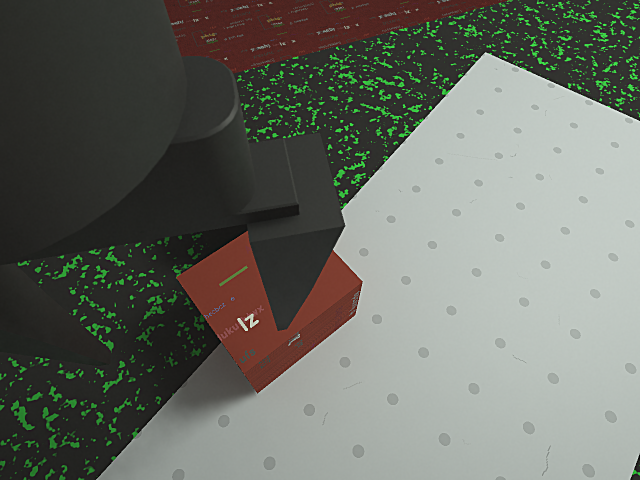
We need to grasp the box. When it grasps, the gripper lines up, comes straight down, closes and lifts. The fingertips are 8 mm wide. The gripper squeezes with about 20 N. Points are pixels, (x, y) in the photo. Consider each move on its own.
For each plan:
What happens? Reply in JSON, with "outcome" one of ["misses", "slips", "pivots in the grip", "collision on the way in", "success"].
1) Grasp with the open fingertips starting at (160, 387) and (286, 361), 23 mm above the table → {"outcome": "collision on the way in"}
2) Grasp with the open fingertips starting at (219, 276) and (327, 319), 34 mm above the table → {"outcome": "collision on the way in"}
